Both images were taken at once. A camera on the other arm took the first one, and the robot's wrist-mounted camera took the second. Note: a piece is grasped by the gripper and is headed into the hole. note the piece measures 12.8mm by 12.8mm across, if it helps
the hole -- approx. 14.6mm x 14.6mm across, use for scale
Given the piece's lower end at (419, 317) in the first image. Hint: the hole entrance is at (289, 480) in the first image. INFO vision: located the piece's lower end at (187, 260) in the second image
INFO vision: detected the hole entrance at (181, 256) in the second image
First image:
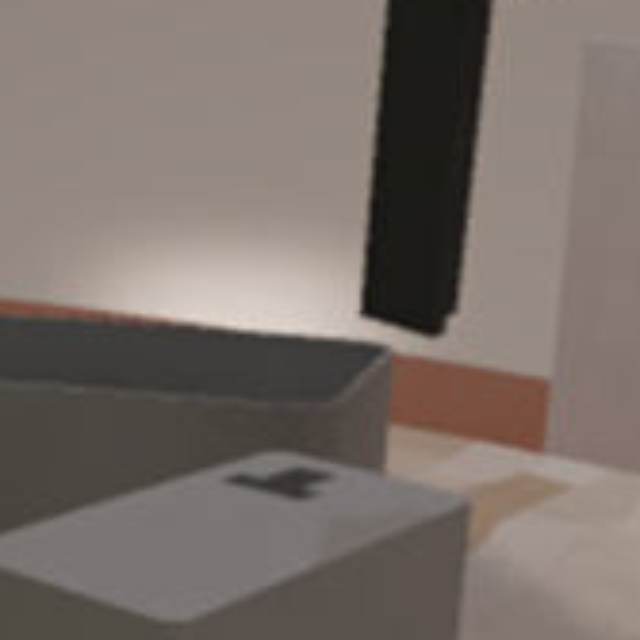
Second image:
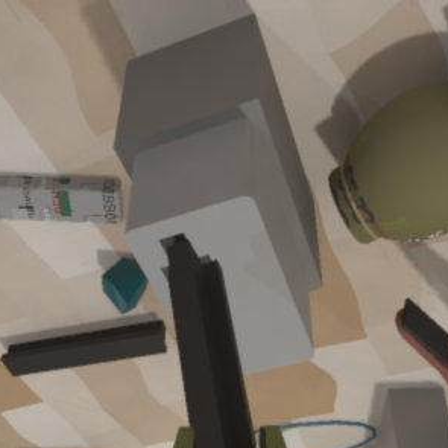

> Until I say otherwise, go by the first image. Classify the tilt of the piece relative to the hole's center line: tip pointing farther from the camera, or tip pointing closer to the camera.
farther
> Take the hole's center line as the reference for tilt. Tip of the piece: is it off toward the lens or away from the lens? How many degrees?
Away from the lens, 10°
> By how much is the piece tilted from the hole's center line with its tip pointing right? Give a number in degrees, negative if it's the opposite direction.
-1
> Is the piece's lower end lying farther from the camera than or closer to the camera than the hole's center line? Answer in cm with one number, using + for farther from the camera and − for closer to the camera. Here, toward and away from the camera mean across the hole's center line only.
+0.88
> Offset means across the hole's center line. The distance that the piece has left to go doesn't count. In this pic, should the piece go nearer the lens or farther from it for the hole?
Nearer
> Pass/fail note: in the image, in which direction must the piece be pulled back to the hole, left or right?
Left
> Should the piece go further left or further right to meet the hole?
left
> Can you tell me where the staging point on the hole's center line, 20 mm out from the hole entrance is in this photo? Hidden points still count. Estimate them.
(296, 347)
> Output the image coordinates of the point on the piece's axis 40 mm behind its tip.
(446, 53)
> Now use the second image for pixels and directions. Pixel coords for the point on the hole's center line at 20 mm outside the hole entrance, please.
(178, 307)
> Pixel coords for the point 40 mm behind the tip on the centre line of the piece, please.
(211, 402)
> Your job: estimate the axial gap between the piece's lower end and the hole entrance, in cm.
2.40 cm
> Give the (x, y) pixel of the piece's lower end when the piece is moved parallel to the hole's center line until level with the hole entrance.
(190, 197)
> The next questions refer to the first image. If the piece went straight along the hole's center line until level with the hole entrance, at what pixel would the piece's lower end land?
(407, 472)
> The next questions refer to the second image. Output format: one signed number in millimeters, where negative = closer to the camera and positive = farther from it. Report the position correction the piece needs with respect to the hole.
19.5
